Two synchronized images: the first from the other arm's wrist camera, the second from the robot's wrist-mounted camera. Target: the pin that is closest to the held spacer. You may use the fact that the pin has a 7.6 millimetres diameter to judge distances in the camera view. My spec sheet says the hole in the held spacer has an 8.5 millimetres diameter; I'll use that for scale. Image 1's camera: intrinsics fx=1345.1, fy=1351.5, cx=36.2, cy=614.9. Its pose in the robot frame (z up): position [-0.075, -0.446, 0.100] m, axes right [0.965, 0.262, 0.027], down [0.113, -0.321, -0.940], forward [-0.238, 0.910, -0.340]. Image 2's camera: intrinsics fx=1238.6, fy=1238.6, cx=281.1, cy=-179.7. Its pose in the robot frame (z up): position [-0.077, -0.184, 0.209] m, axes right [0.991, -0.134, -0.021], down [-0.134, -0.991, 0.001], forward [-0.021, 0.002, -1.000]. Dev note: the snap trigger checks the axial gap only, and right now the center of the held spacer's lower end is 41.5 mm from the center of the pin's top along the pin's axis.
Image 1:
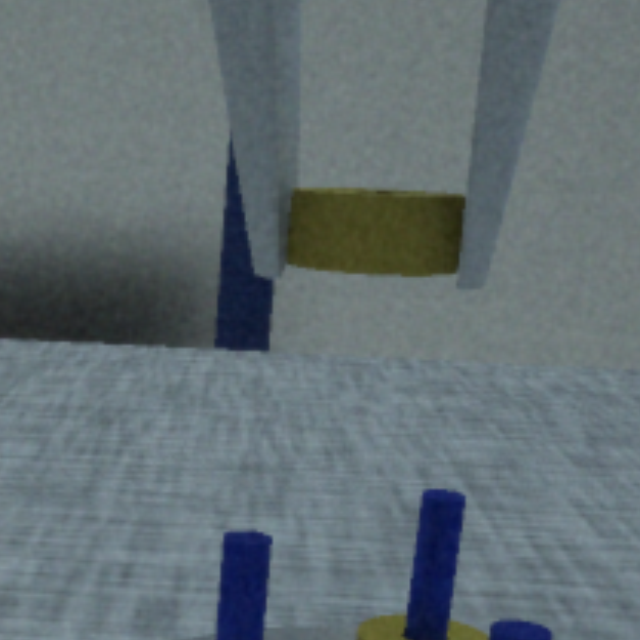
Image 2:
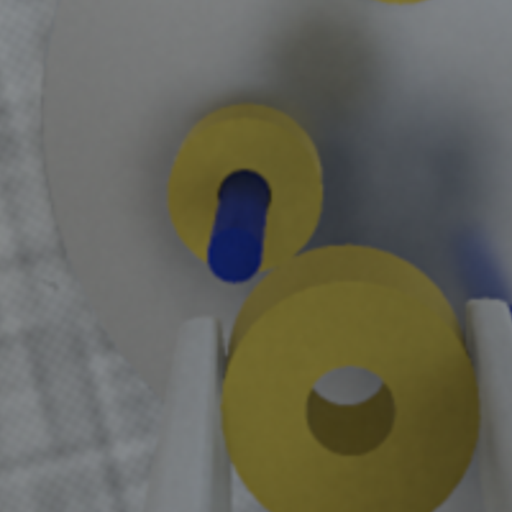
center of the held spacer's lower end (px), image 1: (371, 267)
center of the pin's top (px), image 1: (247, 536)
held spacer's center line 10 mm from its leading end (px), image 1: (379, 194)
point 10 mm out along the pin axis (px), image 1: (252, 474)
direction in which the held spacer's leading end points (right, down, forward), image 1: [-0.03, 0.94, 0.34]
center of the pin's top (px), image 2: (234, 255)
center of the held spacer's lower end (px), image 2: (346, 363)
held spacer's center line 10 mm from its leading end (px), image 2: (350, 409)
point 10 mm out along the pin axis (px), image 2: (230, 283)
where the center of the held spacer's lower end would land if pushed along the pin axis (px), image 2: (336, 229)
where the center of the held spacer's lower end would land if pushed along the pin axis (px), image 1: (341, 543)
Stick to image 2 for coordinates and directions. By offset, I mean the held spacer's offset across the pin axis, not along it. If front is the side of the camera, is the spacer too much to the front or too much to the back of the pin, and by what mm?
Too much to the front, 4.4 mm.
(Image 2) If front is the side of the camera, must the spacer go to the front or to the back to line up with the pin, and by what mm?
To the back, 4.4 mm.
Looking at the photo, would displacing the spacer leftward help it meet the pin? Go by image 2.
Yes
